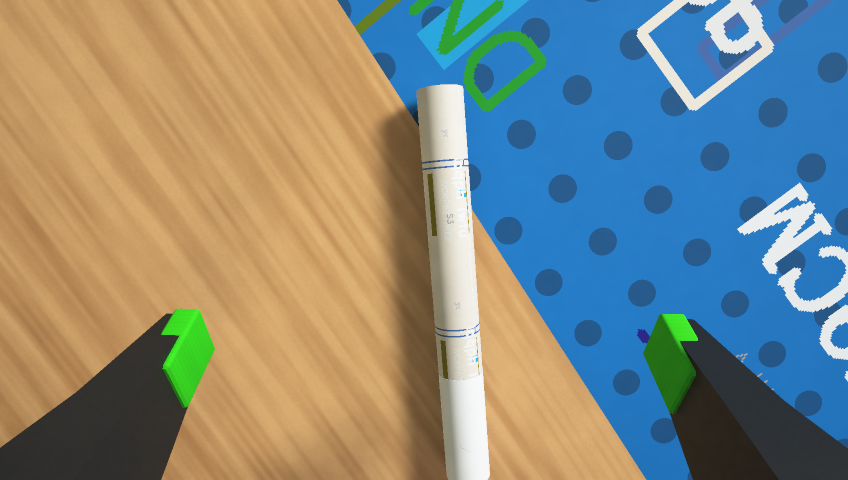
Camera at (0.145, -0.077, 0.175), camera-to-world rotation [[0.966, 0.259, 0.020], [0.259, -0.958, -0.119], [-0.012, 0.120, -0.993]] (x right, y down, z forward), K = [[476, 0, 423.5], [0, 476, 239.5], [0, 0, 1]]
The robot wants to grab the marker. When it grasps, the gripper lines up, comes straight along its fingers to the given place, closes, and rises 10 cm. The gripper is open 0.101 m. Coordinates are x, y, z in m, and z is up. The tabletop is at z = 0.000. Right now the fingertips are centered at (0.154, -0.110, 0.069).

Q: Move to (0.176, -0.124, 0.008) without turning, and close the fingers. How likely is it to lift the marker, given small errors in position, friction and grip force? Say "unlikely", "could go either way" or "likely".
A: likely

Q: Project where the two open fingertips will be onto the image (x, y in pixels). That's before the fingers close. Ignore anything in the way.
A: (338, 330) and (618, 333)

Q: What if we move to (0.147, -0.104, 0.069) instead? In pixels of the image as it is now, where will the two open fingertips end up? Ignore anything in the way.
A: (185, 295) and (630, 300)

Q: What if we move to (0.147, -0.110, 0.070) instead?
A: (178, 323) and (624, 328)

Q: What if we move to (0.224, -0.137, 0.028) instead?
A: (457, 424) and (770, 428)

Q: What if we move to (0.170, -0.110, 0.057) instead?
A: (292, 333) and (690, 338)

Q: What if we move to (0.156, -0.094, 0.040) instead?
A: (273, 247) and (626, 250)

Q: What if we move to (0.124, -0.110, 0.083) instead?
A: (31, 311) and (537, 317)

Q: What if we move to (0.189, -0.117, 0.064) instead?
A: (354, 385) and (770, 390)
